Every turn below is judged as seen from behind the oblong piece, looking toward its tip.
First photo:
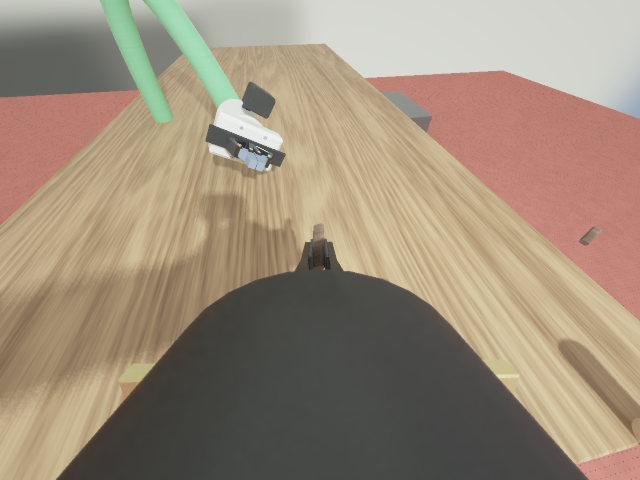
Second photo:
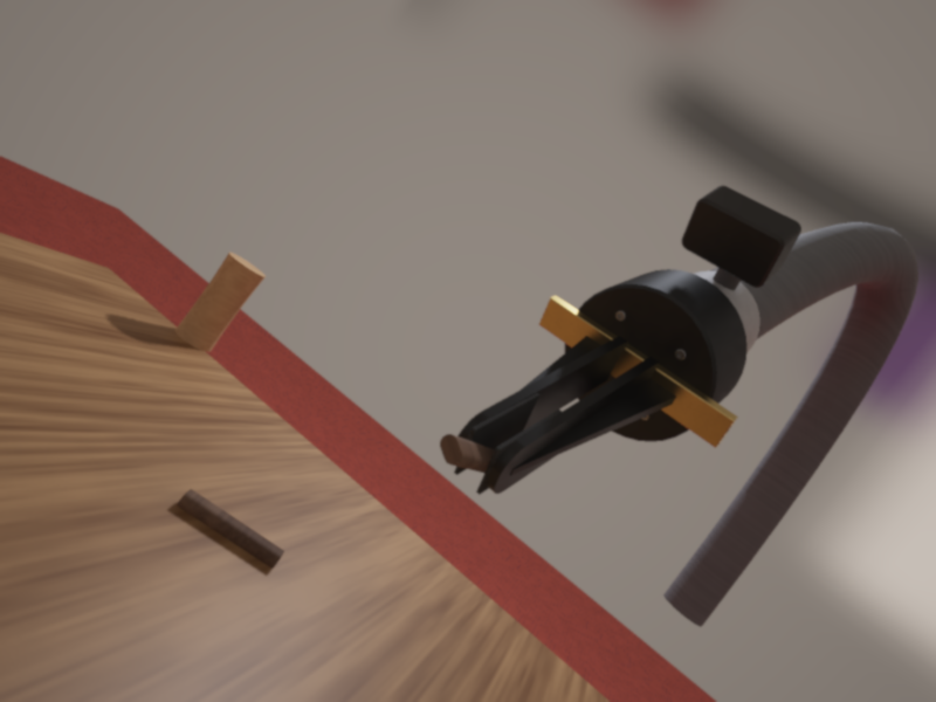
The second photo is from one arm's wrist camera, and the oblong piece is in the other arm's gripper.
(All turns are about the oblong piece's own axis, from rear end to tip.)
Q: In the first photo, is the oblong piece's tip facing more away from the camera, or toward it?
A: Away

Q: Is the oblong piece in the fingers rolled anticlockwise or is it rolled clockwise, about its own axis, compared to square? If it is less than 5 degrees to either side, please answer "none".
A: Anticlockwise

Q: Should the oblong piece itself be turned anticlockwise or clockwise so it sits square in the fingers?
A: Clockwise
